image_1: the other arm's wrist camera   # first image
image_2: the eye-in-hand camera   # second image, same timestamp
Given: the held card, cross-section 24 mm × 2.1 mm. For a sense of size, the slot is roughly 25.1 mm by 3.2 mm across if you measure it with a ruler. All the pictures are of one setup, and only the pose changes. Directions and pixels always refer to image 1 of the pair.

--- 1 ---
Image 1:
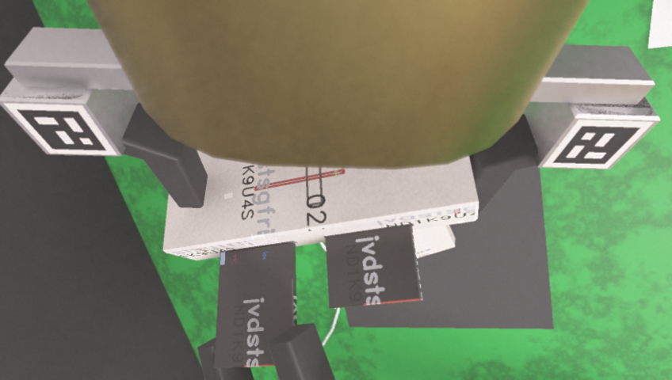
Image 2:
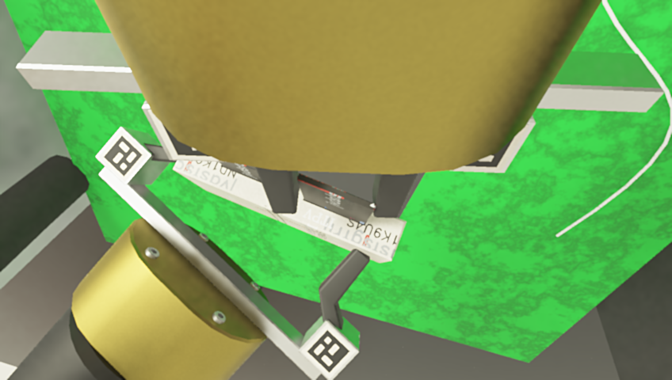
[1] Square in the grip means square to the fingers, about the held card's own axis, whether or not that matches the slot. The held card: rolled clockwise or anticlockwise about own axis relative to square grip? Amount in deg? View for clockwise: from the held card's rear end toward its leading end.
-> Clockwise, 20°

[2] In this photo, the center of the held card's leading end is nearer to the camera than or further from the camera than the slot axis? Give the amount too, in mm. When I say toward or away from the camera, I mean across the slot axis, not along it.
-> Nearer, 0.1 mm

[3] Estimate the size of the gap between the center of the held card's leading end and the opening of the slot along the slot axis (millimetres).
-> 0.2 mm

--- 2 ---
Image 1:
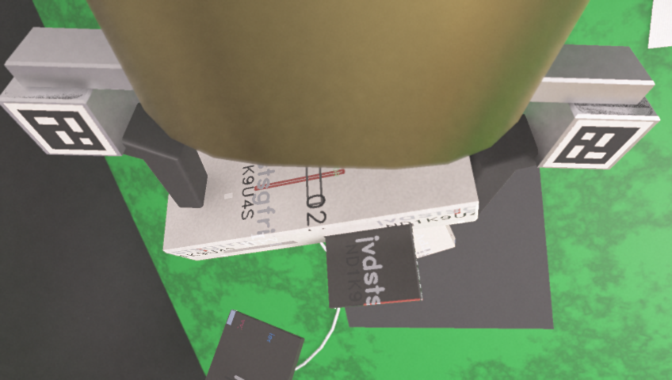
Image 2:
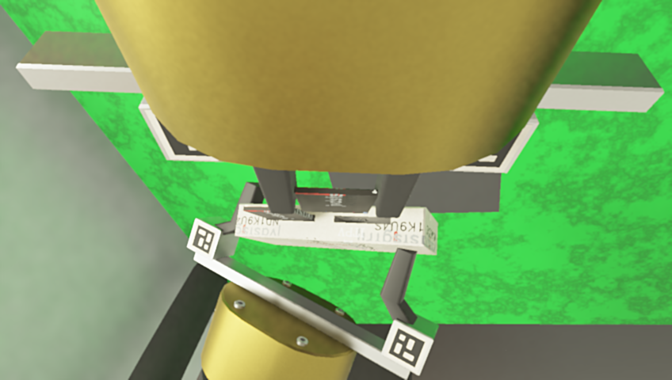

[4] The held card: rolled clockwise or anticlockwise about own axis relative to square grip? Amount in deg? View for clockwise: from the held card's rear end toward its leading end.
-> 0°

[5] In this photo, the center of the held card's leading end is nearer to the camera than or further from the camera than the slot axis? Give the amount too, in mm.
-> Nearer, 1.8 mm

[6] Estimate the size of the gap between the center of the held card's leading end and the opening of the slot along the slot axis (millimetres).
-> 21.6 mm

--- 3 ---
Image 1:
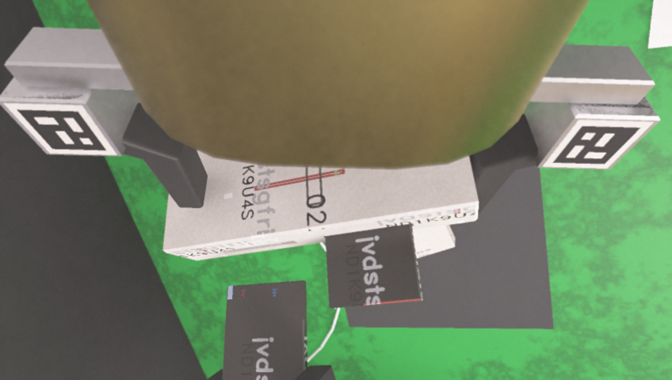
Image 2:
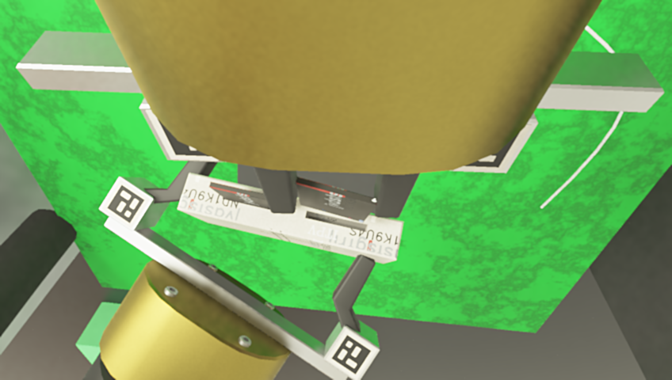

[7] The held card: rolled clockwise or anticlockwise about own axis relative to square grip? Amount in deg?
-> Clockwise, 13°

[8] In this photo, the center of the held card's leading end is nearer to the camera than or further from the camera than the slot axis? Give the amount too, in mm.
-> Further, 0.5 mm

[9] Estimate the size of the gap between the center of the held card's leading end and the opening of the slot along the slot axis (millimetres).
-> 10.6 mm

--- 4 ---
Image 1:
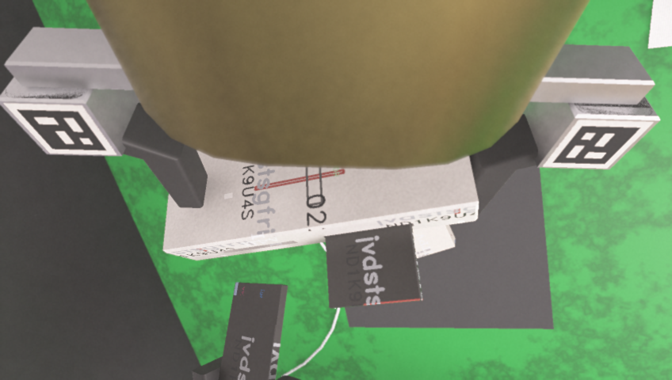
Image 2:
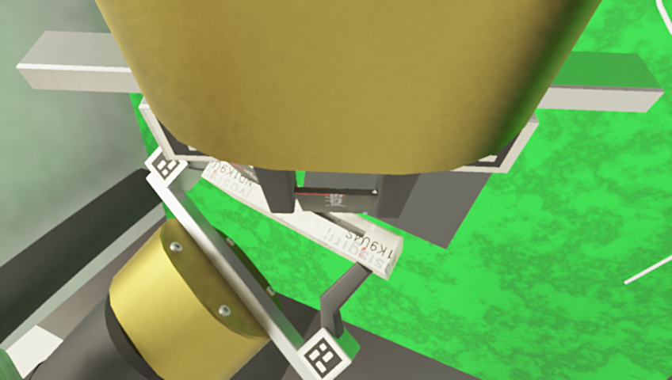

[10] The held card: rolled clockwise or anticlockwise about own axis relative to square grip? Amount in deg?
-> 0°

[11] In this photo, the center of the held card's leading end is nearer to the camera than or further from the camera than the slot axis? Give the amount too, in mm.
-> Further, 1.9 mm

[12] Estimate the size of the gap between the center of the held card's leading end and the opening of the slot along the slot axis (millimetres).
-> 10.3 mm

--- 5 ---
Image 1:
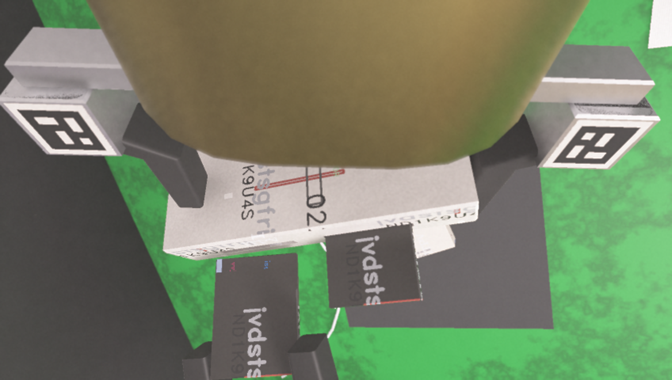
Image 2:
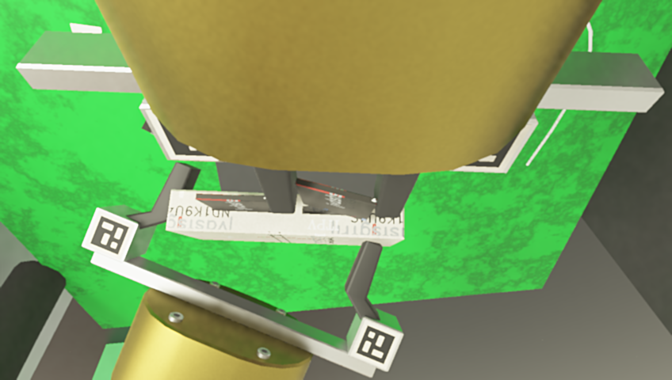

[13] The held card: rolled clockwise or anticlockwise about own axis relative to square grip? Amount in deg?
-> Clockwise, 13°

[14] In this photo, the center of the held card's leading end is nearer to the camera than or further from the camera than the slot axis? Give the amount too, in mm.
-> Nearer, 0.1 mm

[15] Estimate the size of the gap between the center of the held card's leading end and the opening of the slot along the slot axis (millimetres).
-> 2.8 mm

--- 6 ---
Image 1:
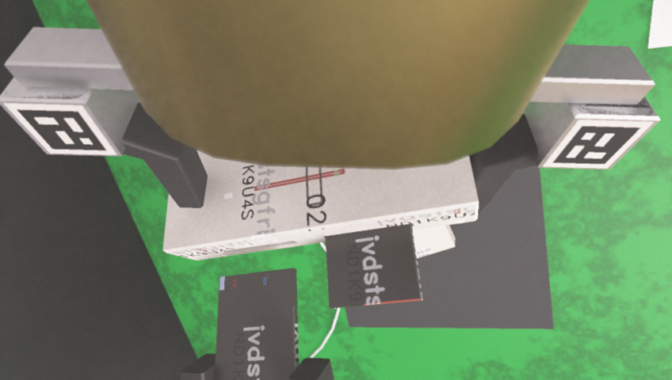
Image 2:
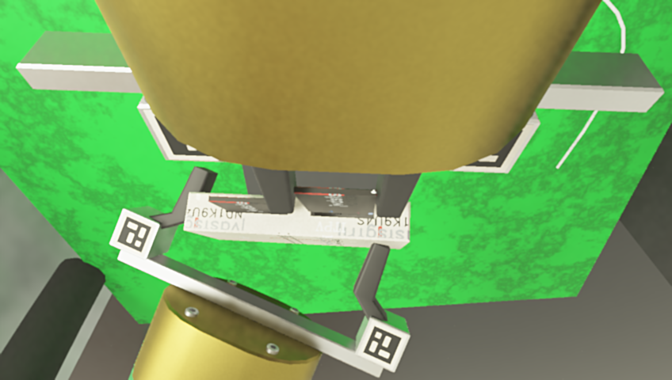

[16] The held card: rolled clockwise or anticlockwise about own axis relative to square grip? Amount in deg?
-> Clockwise, 1°

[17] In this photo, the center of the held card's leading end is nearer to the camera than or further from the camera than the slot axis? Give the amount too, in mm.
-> Nearer, 0.1 mm

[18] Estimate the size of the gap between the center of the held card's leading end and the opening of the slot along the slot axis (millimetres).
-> 7.5 mm
